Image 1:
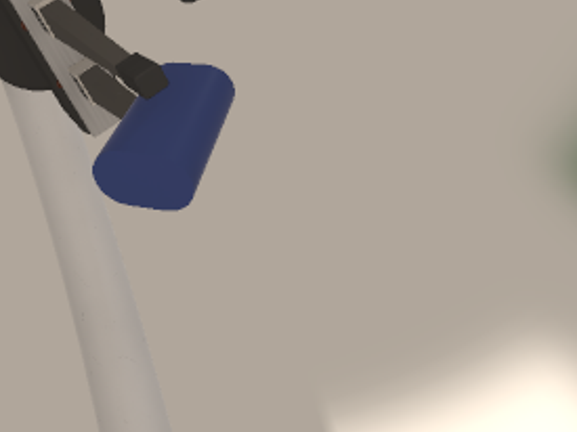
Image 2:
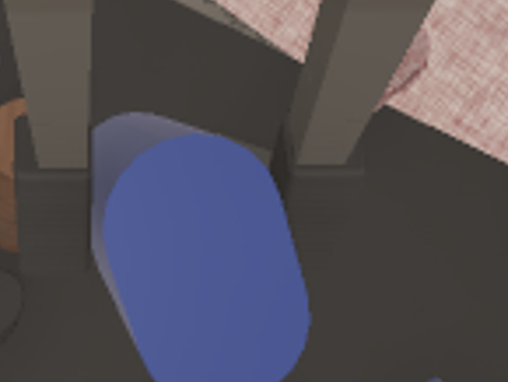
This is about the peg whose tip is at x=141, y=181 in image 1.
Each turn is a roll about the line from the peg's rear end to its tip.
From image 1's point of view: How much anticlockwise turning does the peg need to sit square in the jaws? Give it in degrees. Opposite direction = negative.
19
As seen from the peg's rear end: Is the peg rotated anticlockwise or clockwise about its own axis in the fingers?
Anticlockwise
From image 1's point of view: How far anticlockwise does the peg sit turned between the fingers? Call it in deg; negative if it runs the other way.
-19
